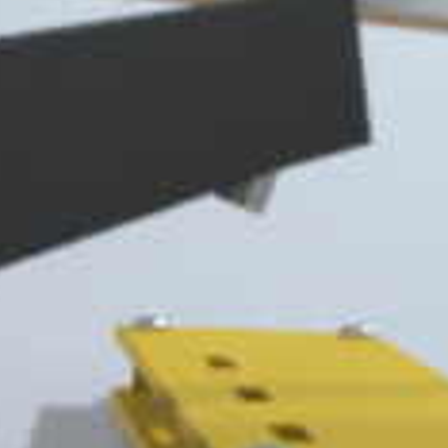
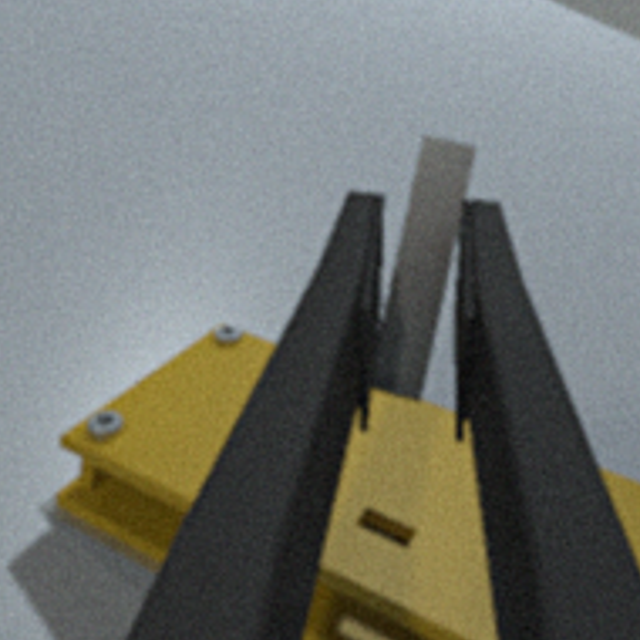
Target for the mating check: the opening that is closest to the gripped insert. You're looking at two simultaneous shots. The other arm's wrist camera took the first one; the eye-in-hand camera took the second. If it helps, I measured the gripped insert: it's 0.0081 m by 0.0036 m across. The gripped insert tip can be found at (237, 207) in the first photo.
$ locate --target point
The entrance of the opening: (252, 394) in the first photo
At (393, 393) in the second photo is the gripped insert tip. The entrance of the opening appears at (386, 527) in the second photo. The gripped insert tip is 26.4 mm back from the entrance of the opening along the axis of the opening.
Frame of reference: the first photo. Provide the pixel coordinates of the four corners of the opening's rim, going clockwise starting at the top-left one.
(230, 387), (261, 388), (275, 402), (243, 401)
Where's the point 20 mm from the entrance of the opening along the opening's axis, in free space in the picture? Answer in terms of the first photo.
(266, 255)
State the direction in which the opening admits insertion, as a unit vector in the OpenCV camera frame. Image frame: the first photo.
[-0.06, 0.95, 0.32]
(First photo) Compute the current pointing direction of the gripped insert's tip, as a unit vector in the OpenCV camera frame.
[-0.34, 0.90, 0.27]
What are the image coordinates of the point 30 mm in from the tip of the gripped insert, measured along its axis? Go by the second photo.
(437, 196)
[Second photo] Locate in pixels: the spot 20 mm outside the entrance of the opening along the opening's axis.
(401, 416)
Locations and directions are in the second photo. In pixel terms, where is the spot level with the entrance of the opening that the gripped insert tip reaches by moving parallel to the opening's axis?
(372, 545)
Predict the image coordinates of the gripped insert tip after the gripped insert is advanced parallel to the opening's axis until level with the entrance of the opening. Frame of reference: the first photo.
(220, 393)
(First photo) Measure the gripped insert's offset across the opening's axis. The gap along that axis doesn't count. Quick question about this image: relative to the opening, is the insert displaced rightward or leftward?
It's displaced leftward.
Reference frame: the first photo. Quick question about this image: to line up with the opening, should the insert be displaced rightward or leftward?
It should be displaced rightward.
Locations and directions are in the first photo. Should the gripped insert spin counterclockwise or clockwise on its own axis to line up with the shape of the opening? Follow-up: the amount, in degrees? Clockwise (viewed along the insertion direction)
Clockwise, 20 degrees
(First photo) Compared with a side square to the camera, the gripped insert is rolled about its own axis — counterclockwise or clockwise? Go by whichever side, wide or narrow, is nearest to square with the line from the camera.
Counterclockwise
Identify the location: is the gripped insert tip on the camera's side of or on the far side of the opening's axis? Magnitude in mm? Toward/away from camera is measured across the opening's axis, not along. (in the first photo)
Camera's side, 1 mm
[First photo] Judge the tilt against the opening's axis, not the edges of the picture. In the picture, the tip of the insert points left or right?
left
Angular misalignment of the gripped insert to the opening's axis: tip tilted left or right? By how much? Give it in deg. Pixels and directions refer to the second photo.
Left, 5 degrees
